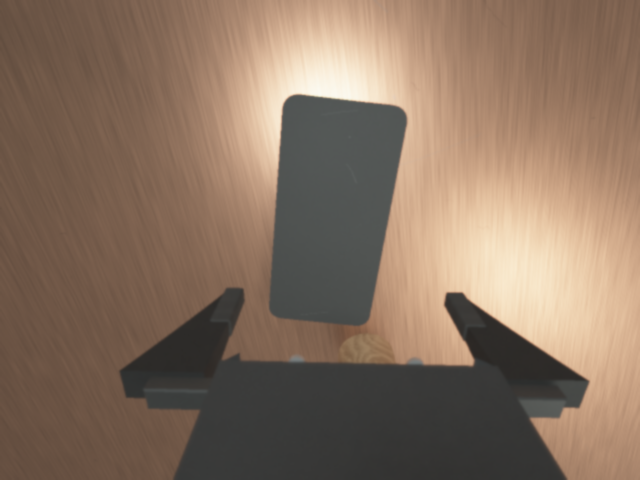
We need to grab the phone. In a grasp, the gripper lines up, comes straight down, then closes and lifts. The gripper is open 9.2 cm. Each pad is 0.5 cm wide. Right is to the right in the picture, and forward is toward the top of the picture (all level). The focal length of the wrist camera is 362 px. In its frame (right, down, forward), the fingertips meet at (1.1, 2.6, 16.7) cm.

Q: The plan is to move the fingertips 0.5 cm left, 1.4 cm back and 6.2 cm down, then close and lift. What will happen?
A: It's held firmly, and lifts cleanly.

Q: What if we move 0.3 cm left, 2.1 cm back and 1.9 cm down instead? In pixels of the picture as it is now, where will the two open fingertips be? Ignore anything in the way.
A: (248, 310) and (421, 313)

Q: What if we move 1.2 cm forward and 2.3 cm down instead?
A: (252, 250) and (434, 253)
